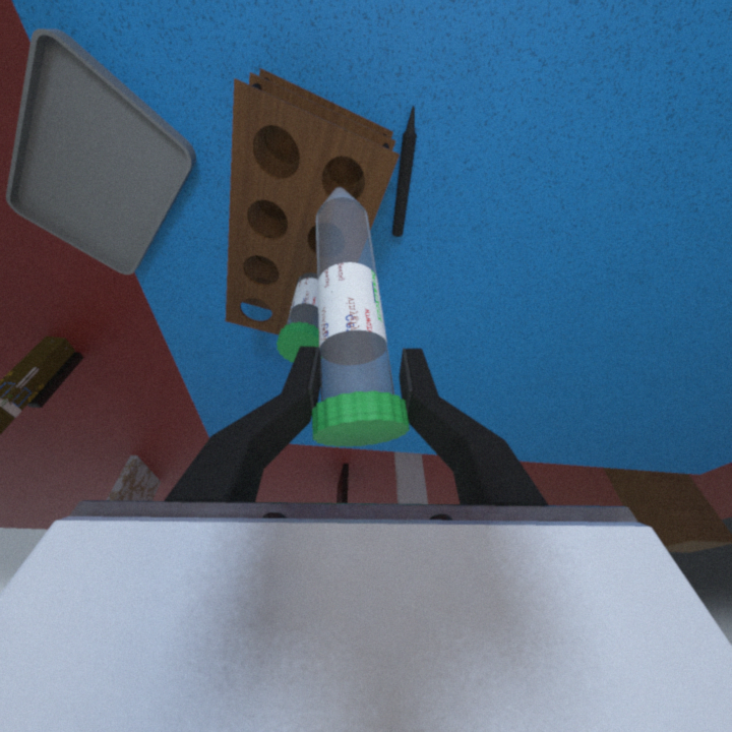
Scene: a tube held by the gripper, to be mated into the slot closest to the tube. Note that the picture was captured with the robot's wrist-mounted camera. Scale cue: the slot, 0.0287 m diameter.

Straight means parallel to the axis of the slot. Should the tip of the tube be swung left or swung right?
It should be swung right.

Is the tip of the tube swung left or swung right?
It's swung left.

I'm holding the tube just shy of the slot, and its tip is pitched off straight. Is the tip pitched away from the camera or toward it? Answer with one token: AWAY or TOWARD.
TOWARD

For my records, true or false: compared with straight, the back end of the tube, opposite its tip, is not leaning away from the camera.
False

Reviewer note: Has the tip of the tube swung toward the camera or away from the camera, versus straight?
The tip has swung 12.5° toward the camera.

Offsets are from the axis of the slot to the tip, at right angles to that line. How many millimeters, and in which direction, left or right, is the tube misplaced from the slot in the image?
1.3 mm, left

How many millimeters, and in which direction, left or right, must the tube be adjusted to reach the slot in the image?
1.3 mm, right

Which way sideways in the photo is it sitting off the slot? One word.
left

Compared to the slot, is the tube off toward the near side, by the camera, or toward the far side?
Toward the near side, 6.9 mm.

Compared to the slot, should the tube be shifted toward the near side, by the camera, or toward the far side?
Toward the far side, 6.9 mm.

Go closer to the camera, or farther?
Farther.
